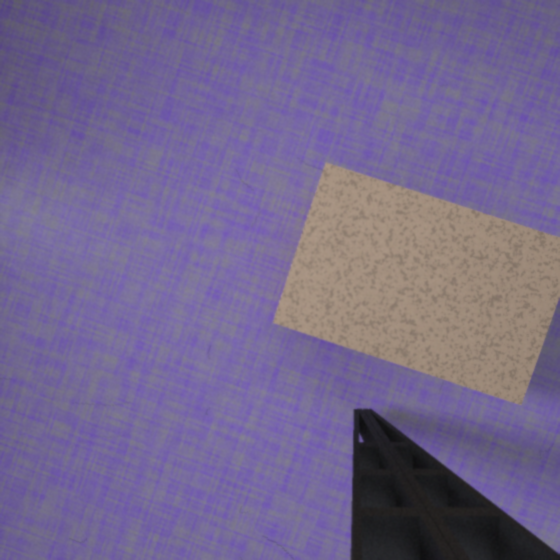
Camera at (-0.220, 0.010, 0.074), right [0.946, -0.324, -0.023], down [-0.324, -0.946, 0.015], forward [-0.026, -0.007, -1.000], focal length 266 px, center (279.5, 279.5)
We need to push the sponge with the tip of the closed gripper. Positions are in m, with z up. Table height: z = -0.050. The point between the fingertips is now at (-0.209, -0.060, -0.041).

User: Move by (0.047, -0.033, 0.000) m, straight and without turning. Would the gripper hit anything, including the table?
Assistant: No.
